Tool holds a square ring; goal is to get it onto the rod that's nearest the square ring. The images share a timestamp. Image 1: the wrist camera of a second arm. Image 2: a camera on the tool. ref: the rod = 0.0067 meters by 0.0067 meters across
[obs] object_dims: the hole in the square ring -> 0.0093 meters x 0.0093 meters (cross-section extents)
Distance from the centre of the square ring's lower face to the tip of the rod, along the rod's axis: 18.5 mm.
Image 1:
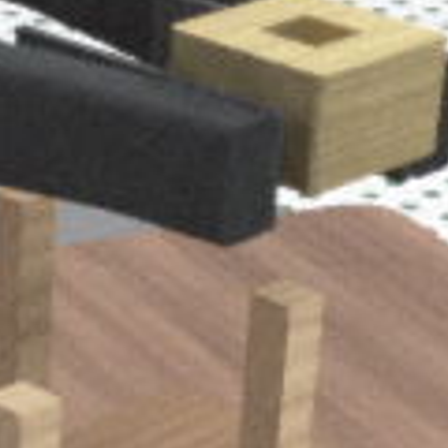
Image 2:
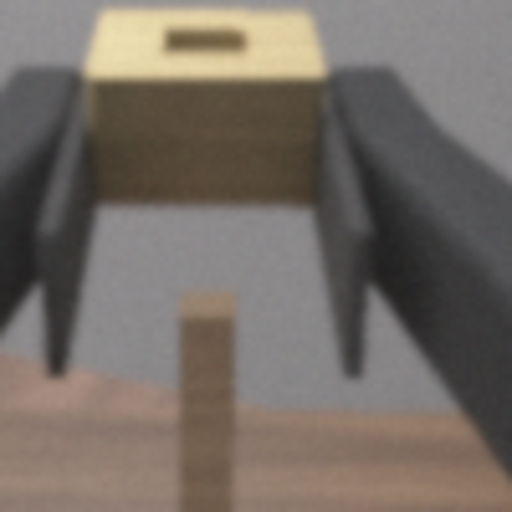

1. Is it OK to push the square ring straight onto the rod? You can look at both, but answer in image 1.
Yes. It's lined up and straight, so guide it straight on.
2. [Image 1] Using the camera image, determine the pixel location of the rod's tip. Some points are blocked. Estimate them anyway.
x=287, y=292
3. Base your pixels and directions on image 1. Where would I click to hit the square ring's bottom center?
x=299, y=149
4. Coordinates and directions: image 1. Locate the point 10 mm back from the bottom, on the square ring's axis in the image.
x=307, y=69
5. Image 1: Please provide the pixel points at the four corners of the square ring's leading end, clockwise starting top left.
x=161, y=144, x=288, y=103, x=437, y=153, x=312, y=199
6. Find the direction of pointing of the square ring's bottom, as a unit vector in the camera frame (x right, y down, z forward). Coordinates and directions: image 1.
[-0.03, 0.82, 0.58]
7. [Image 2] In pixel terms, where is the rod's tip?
x=208, y=304
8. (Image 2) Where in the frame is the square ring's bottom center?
x=204, y=164
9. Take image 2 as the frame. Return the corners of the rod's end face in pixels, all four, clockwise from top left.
x=180, y=290, x=235, y=291, x=236, y=318, x=179, y=318
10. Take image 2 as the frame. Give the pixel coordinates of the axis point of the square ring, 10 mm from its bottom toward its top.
x=205, y=81
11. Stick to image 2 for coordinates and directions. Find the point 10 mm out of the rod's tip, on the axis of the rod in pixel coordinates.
x=208, y=229
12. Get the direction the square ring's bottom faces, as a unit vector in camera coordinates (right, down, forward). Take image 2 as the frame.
[-0.01, 0.93, 0.38]
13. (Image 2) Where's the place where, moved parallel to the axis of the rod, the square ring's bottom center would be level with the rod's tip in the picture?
x=203, y=306
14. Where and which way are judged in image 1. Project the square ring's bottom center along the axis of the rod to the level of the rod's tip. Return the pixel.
x=286, y=290
